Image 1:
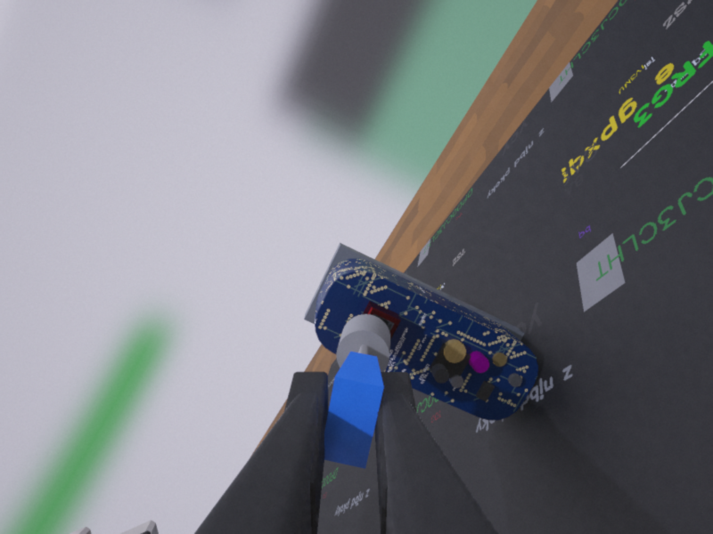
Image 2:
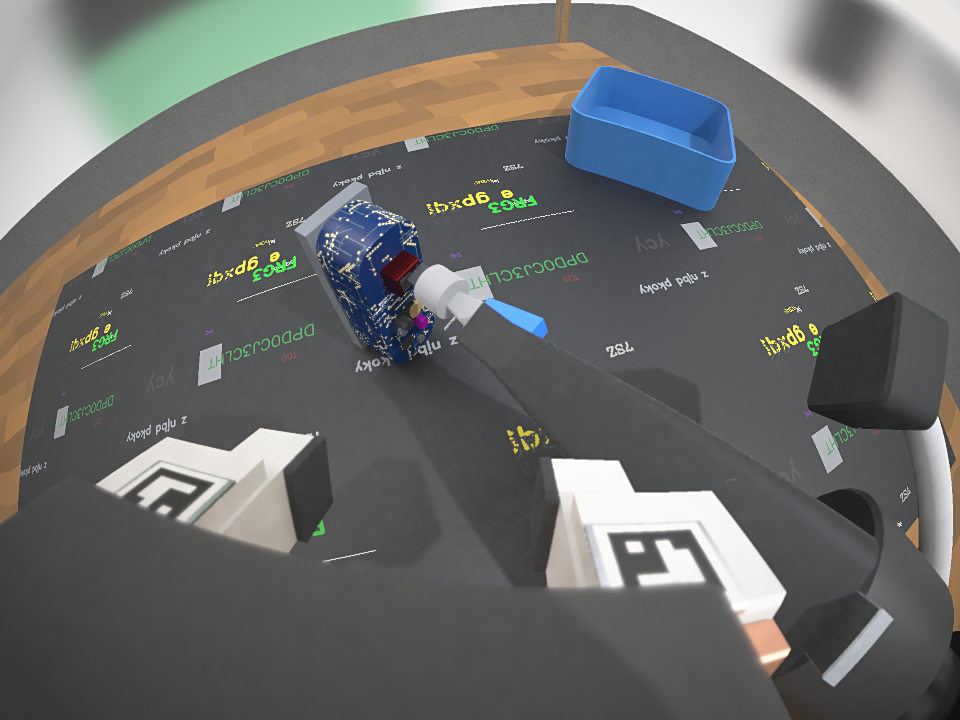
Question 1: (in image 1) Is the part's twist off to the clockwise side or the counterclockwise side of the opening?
counterclockwise

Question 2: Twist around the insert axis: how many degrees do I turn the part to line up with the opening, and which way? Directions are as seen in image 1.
16°, clockwise

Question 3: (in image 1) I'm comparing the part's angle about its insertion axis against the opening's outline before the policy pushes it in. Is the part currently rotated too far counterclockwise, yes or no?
Yes.

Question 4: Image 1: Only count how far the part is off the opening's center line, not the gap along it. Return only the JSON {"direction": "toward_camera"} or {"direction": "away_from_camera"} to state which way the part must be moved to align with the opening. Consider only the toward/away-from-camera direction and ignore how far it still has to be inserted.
{"direction": "away_from_camera"}

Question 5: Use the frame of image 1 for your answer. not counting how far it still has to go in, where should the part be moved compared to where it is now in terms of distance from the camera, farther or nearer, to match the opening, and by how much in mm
farther, 3 mm

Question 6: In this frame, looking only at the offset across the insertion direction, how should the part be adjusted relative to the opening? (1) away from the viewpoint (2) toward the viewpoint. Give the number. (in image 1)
1

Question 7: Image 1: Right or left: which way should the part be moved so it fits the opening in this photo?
right

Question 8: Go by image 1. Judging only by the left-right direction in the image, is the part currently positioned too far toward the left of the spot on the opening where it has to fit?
Yes

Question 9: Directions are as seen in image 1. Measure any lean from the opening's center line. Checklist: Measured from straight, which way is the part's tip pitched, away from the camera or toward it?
The tip is pitched 2° toward the camera.

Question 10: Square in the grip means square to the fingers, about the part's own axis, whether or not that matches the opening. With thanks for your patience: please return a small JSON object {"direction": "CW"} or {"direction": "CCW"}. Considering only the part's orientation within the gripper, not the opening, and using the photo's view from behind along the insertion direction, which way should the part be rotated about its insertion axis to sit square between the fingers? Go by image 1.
{"direction": "CCW"}

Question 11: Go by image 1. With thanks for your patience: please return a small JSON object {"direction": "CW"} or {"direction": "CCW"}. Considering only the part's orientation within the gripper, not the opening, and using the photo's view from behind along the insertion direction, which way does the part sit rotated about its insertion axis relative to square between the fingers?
{"direction": "CW"}

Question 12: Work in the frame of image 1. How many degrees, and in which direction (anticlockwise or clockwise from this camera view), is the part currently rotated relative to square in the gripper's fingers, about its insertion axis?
10°, clockwise

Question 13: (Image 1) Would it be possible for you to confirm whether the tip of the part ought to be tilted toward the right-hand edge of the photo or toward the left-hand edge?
It ought to be tilted toward the left-hand edge.
